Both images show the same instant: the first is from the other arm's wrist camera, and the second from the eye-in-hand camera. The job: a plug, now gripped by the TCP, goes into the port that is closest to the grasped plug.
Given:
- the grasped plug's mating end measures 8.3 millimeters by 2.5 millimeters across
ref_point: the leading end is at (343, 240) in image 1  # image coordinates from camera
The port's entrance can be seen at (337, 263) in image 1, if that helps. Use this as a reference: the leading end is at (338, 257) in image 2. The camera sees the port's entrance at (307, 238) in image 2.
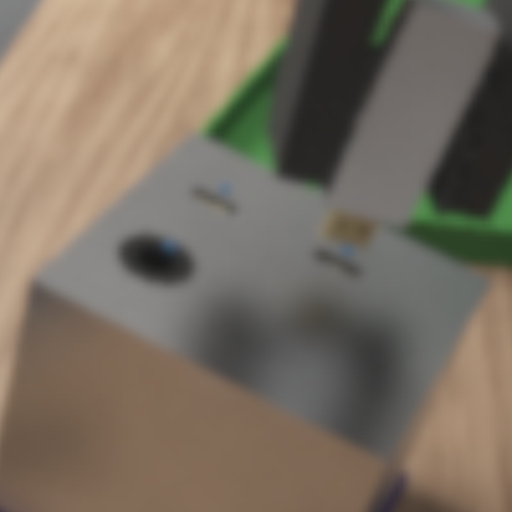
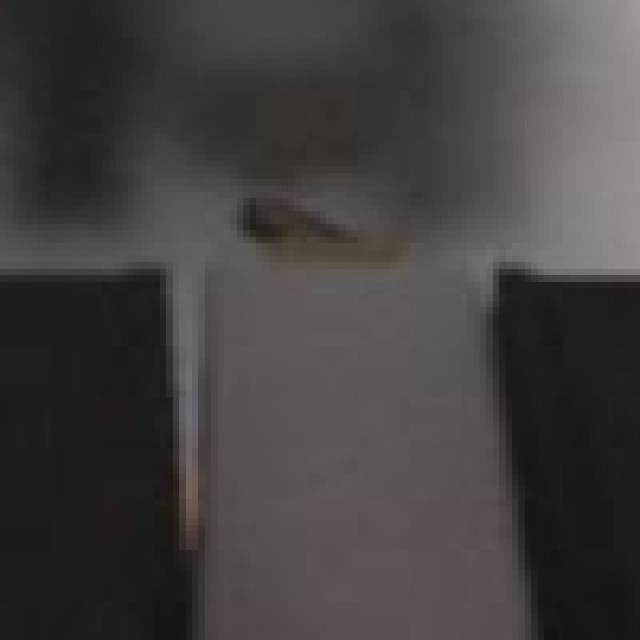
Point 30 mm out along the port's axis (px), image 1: (399, 110)
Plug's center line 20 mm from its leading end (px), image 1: (393, 134)
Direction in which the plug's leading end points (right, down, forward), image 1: [-0.44, 0.76, 0.48]
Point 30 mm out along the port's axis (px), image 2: (370, 533)
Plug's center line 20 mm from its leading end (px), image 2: (349, 479)
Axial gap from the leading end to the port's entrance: 0.0059 m
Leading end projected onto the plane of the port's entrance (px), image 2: (327, 209)
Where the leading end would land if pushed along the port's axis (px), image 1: (332, 269)
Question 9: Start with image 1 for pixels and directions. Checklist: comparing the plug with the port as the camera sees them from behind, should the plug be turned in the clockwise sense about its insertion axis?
Yes
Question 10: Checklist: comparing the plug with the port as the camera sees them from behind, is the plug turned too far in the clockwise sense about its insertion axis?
No
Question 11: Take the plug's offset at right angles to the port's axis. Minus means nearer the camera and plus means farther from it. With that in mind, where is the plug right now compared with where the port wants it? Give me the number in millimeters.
-2.1 mm
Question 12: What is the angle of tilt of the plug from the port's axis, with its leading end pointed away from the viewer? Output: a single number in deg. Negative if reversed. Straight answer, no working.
-5.9
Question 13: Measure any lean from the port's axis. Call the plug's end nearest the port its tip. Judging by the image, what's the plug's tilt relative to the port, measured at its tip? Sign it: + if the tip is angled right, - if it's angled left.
-2.9°
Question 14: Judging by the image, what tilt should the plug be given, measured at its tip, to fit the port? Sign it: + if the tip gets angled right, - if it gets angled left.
2.9°
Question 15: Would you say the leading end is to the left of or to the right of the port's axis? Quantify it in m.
Left, 0.0005 m
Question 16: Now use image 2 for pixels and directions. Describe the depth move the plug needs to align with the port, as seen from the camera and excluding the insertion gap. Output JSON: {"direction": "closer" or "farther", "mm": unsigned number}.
{"direction": "farther", "mm": 1.6}
